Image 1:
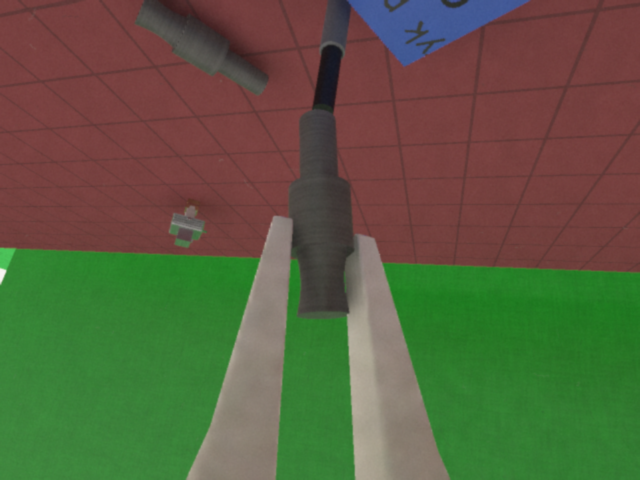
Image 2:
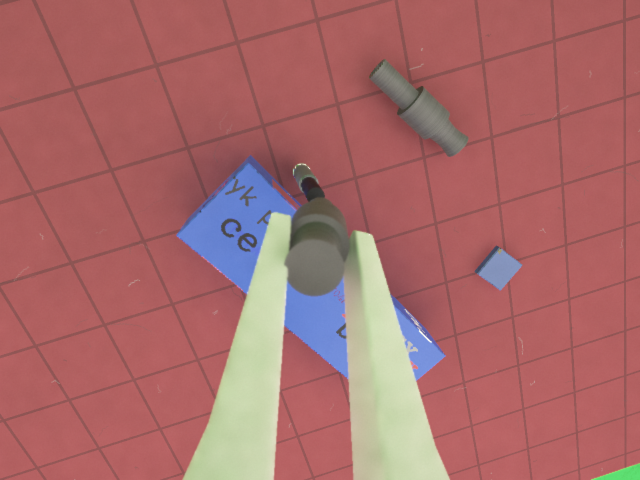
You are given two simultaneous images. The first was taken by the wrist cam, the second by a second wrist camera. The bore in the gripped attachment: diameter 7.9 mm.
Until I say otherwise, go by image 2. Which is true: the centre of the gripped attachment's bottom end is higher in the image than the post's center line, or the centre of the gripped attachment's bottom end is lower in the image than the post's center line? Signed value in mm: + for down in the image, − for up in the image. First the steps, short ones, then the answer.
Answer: Leading end at (320, 212), post at (315, 196)
Gap along the axis ≈ 7.4 mm
Pushed straight on, it lands at (317, 207)
Its miss has a component of 11.1 px down in the image
Scale that way ≈ 2.44 px/mm
Offset = 11.1 / 2.44 = 4.5 mm
=> 4.5

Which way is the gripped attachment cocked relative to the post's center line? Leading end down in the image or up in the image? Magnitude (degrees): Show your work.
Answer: Leading end at (320, 212)
50 mm back along its center line: (315, 253)
If it were straight, that would be at (345, 259)
The difference has a component of 6.1 px up in the image
At about 3.55 px/mm, that's 6.1 / 3.55 = 1.7 mm
Its rear end leans asin(1.7 / 50) = 2° that way, so its leading end points down in the image
=> 2° down

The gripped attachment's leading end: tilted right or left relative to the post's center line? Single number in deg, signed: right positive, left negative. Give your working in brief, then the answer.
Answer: Leading end at (320, 212)
50 mm back along its center line: (315, 253)
If it were straight, that would be at (345, 259)
The difference has a component of 29.7 px left
At about 3.76 px/mm, that's 29.7 / 3.76 = 7.9 mm
Its rear end leans asin(7.9 / 50) = 9° that way, so its leading end points right
=> 9
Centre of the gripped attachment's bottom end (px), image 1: (317, 120)
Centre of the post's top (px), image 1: (322, 111)
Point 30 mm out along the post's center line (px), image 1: (310, 191)
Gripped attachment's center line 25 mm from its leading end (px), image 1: (319, 192)
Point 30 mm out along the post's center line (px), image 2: (327, 216)
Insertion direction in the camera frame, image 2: [-0.13, -0.31, 0.94]
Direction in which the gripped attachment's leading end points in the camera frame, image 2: [0.03, -0.28, 0.96]
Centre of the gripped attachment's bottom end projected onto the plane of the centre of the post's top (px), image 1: (320, 101)

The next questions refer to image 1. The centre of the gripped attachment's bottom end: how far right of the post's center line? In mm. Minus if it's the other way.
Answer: -1.2

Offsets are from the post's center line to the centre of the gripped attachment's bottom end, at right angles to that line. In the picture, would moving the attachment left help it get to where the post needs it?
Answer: No
